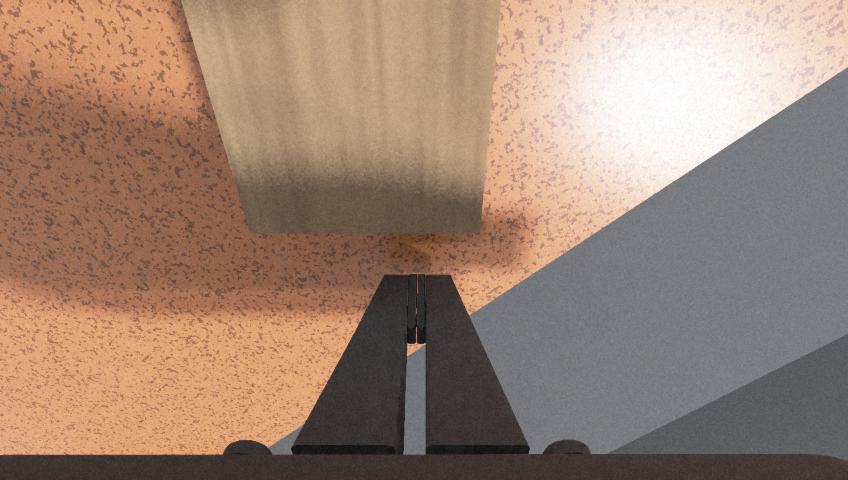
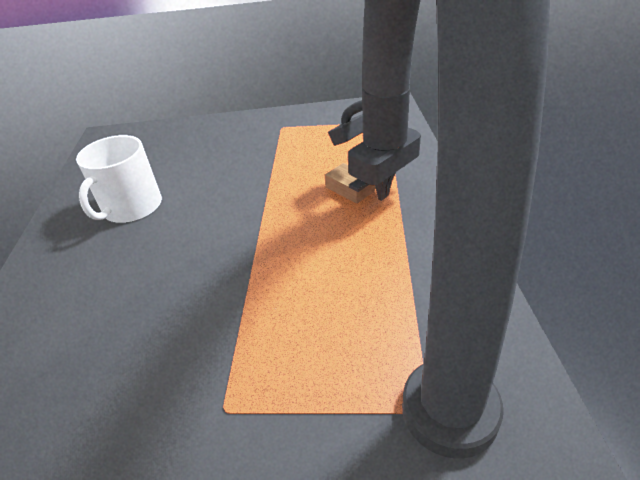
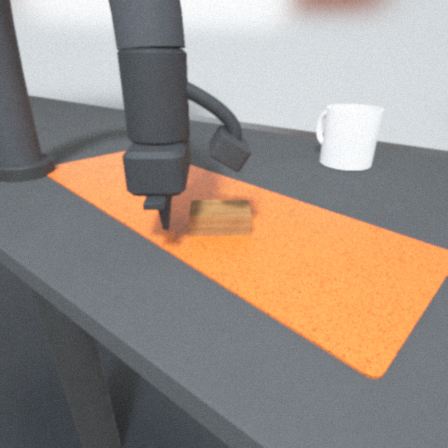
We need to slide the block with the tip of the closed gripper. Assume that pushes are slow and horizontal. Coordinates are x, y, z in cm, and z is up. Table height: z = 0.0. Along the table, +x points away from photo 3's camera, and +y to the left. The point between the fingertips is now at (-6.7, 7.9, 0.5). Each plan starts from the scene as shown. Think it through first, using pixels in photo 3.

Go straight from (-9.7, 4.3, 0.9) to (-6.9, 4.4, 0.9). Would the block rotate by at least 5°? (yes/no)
Center of mass: (219, 217)
Path: (197, 237) to (198, 224)
Looking along the push, its line passes 2.4 cm left of the center of mass.
Pushing on the left turns it clockwise.
Answer: yes

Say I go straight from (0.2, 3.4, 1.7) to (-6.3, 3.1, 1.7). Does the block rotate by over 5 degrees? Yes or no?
Center of mass: (219, 217)
Path: (209, 193) to (209, 215)
Looking along the push, its line passes 1.1 cm right of the center of mass.
Pushing on the right turns it counterclockwise.
Answer: Yes

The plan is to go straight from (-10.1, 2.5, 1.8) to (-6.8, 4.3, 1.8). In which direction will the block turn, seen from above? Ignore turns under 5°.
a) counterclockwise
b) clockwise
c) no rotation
Center of mass: (219, 217)
Path: (214, 231) to (199, 216)
Looking along the push, its line passes 2.5 cm left of the center of mass.
Pushing on the left turns it clockwise.
Answer: b
